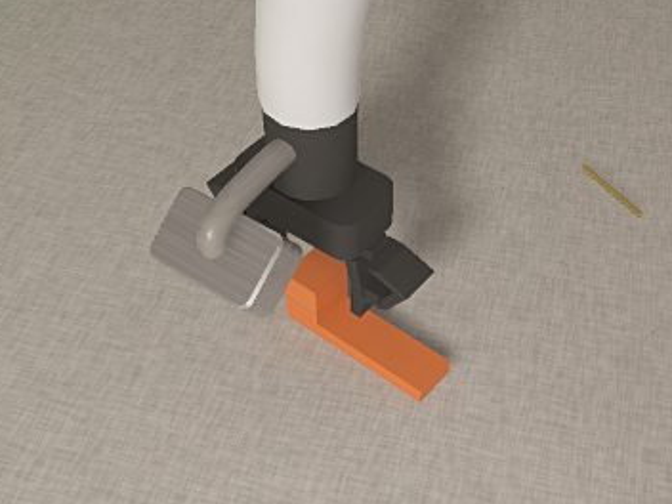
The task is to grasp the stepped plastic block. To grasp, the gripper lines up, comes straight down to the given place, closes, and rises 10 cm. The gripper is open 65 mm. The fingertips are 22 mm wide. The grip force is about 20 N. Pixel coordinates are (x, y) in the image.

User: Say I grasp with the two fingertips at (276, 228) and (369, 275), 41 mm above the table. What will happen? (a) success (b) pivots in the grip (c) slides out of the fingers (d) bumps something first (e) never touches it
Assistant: e
